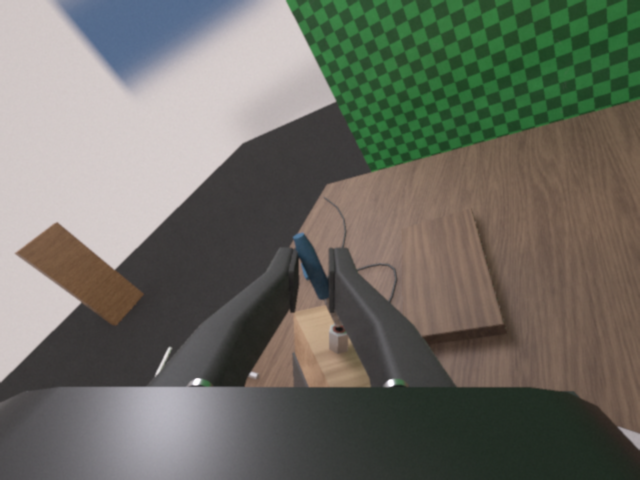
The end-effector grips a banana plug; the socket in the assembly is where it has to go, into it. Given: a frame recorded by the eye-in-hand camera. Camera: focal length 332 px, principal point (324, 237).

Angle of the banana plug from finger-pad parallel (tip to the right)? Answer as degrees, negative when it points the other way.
+21.3
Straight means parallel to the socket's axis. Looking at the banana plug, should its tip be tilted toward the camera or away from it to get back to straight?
toward
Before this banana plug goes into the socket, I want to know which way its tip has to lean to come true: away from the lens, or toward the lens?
Toward the lens
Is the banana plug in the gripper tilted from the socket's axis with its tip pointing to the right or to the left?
Right
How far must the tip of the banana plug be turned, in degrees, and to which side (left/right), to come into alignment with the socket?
21.3 degrees, left
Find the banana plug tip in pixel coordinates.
(339, 324)
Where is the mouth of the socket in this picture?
(339, 329)
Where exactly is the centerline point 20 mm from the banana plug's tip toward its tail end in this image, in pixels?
(323, 291)
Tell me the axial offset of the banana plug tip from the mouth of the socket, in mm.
2
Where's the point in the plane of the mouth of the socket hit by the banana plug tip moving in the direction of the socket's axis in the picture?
(339, 328)
